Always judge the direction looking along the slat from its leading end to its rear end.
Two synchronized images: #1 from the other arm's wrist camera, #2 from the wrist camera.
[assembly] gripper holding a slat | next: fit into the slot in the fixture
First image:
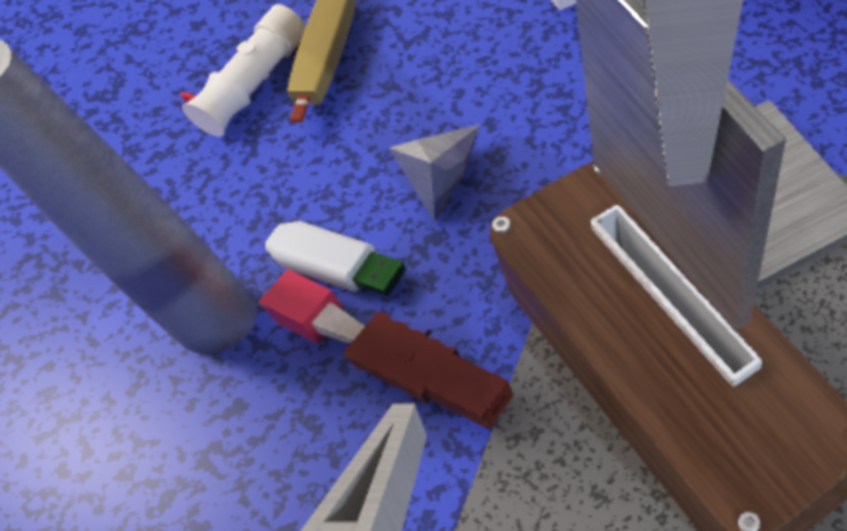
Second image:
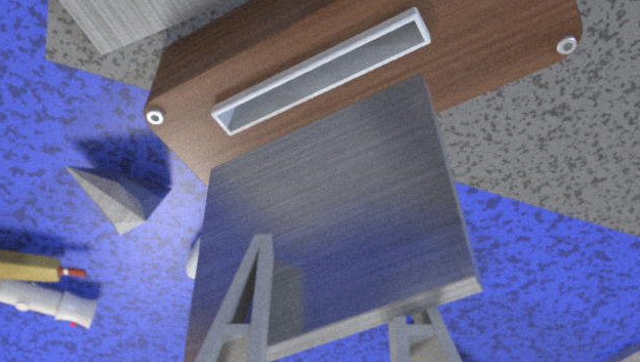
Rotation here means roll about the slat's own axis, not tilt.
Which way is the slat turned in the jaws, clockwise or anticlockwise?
clockwise
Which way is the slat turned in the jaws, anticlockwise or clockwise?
clockwise
